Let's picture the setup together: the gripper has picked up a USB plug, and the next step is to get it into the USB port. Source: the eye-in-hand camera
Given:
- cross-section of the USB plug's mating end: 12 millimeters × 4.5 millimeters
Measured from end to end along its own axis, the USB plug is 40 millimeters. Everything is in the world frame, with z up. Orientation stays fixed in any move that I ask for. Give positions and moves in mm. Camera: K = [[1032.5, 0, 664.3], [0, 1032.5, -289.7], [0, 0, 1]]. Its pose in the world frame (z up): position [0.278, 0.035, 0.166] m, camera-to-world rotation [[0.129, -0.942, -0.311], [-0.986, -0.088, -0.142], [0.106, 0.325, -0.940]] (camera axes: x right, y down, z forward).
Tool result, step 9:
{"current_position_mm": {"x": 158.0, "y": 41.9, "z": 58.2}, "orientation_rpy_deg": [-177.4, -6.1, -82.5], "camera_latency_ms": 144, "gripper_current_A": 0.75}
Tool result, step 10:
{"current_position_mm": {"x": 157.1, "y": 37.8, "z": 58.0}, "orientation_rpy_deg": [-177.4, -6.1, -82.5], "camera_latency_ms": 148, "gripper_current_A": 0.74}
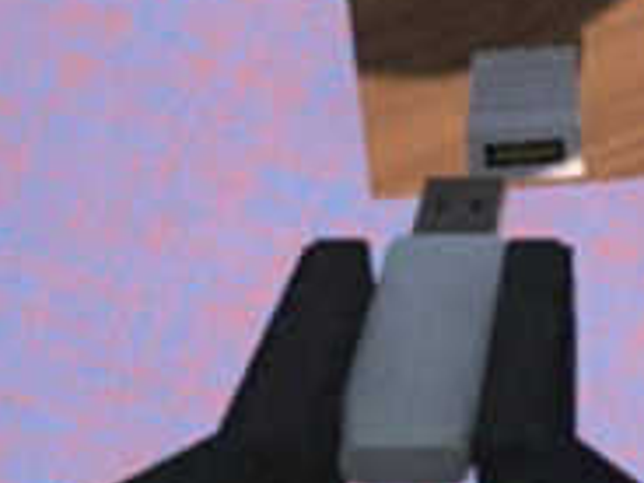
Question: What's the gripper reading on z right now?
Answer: 58.0 mm
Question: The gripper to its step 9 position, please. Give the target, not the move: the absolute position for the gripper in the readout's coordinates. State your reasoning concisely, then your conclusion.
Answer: Now at {"x": 157.1, "y": 37.8, "z": 58.0}
Move by {"x": 0.9, "y": 4.1, "z": 0.2}
x: 157.1 + 0.9 = 158.0
y: 37.8 + 4.1 = 41.9
z: 58.0 + 0.2 = 58.2
Answer: {"x": 158.0, "y": 41.9, "z": 58.2}
